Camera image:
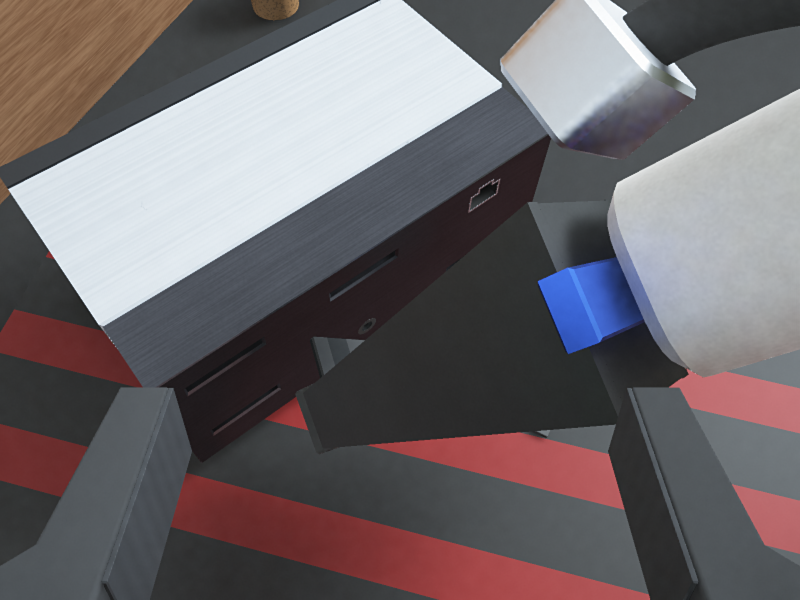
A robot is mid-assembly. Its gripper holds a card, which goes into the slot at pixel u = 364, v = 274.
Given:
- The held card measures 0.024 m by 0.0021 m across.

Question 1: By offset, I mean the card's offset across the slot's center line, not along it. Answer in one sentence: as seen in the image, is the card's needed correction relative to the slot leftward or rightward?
Its needed correction is rightward.
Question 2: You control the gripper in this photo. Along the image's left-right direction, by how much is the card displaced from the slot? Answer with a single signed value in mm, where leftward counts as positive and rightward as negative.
+18.1 mm
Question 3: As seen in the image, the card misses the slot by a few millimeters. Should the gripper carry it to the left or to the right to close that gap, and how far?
To the right, 18.1 mm
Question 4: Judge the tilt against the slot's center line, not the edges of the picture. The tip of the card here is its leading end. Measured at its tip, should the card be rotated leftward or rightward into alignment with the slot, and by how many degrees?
Leftward, 21°
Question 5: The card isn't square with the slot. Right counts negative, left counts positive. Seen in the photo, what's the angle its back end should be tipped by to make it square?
-21°
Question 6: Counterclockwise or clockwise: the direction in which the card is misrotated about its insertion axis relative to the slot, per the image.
clockwise
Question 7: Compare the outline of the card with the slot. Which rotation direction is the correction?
Counterclockwise
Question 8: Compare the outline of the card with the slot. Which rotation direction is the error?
Clockwise
